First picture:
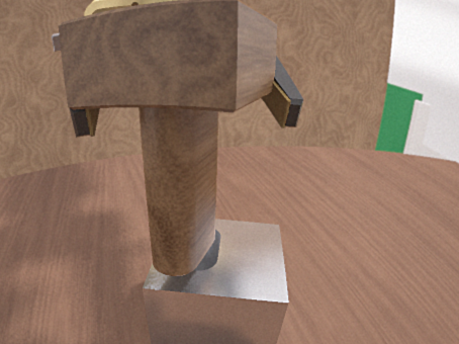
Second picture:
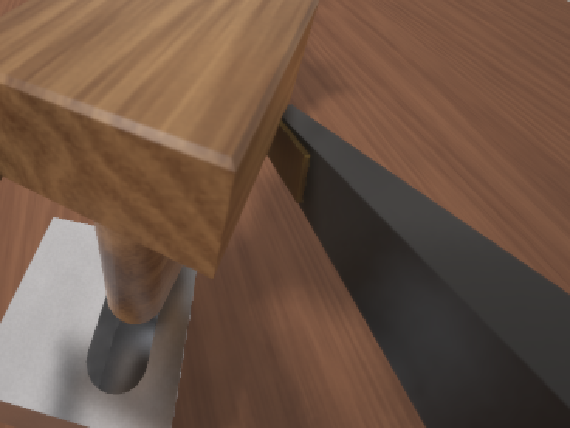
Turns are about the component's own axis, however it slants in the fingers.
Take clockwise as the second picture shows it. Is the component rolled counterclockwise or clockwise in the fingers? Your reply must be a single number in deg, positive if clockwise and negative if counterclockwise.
31

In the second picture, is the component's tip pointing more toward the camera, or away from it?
Away

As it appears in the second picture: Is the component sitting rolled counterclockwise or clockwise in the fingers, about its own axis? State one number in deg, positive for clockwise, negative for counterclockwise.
31
